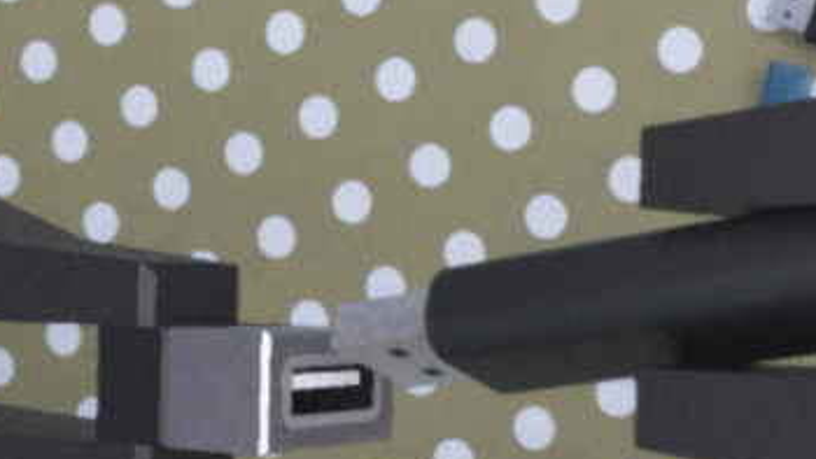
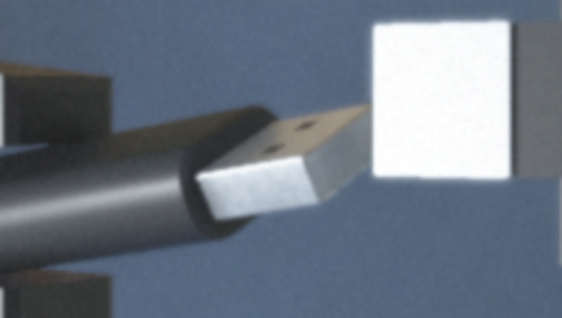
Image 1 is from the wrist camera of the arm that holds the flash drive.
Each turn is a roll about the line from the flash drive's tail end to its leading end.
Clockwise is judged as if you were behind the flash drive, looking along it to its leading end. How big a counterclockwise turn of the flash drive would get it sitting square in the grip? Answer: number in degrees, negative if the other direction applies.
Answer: 22
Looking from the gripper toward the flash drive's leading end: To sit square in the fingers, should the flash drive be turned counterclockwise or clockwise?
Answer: Counterclockwise
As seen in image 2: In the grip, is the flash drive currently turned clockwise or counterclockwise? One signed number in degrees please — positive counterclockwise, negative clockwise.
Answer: 22
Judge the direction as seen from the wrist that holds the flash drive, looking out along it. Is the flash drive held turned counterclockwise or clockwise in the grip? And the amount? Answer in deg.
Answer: Clockwise, 22 degrees
